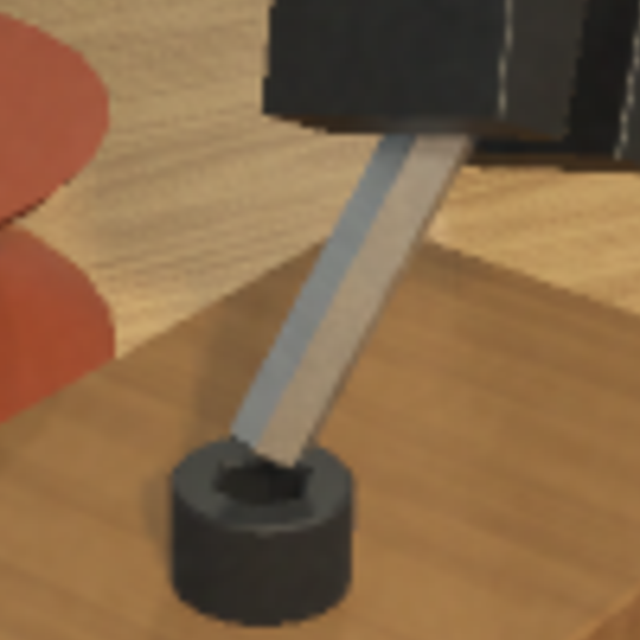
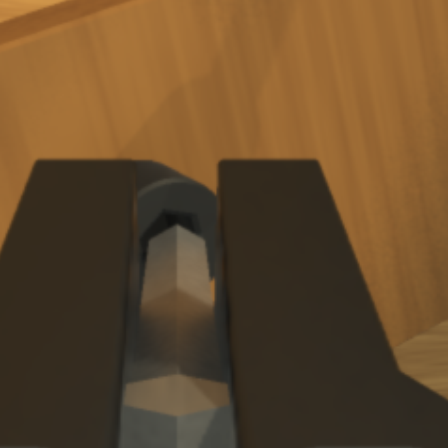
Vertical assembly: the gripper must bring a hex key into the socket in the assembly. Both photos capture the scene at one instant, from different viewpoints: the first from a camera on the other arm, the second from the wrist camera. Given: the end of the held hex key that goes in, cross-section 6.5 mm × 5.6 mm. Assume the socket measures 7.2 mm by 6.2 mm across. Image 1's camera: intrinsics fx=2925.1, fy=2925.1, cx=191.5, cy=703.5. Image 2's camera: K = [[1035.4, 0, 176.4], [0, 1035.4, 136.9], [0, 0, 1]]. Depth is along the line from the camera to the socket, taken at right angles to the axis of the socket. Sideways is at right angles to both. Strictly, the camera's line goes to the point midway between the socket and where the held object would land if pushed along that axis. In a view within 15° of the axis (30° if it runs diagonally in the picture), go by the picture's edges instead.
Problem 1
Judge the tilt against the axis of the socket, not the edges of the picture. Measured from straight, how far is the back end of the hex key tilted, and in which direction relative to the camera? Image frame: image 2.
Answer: 26.0°, toward the camera

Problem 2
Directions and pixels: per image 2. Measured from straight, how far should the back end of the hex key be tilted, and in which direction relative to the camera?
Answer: 26.0°, away from the camera

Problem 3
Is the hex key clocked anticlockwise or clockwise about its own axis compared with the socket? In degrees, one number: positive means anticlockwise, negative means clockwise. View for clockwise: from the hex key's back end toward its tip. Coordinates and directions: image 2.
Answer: -16.4

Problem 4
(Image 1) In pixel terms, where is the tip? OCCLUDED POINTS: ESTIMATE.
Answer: [265, 449]

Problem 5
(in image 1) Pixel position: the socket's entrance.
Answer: [261, 478]

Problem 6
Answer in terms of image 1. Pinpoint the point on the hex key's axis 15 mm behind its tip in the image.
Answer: [356, 276]

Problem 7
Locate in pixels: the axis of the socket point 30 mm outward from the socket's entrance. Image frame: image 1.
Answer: [267, 110]

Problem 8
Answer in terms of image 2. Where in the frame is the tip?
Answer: [176, 254]

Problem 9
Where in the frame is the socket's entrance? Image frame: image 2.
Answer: [171, 244]

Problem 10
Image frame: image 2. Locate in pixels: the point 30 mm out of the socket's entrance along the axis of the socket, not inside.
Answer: [341, 356]

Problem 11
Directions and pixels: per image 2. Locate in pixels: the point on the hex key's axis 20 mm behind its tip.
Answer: [176, 307]

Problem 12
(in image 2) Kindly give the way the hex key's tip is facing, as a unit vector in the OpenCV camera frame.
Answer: [0.00, -0.10, 0.99]

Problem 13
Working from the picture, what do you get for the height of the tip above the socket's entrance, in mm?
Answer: 2.3

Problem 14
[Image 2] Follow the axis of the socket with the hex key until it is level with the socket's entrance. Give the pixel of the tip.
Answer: [167, 248]

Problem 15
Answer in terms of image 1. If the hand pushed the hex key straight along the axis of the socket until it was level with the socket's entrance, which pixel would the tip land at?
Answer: [265, 474]

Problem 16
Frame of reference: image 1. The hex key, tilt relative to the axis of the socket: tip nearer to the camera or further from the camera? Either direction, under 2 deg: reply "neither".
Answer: Nearer

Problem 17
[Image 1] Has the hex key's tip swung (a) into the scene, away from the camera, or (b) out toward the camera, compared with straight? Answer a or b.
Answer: b
